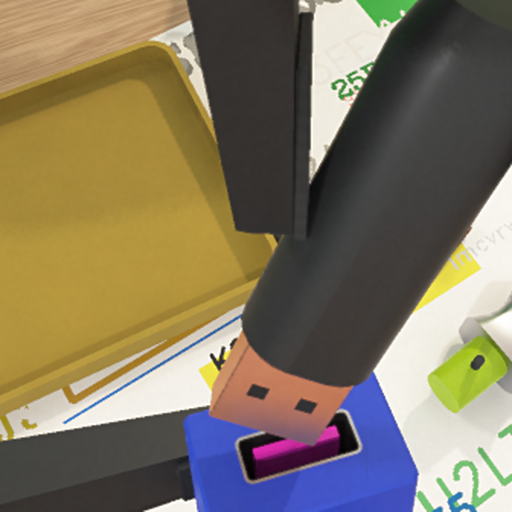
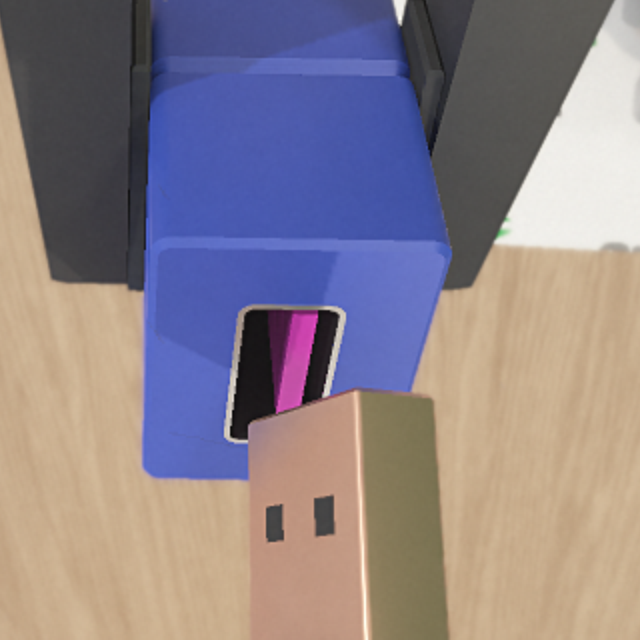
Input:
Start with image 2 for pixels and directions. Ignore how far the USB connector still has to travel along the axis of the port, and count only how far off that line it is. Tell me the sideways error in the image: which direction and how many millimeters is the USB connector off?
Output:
Right, 2.7 mm
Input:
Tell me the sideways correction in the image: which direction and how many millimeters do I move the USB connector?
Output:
Left, 2.7 mm
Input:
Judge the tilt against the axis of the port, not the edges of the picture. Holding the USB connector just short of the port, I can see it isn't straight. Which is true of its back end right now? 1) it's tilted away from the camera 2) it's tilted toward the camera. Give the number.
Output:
1
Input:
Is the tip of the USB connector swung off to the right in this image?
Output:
Yes.
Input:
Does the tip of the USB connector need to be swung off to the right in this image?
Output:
No.
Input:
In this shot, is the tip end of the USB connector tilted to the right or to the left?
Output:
It's tilted to the right.
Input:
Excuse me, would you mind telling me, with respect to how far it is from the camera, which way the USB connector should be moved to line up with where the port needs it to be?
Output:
Farther from the camera
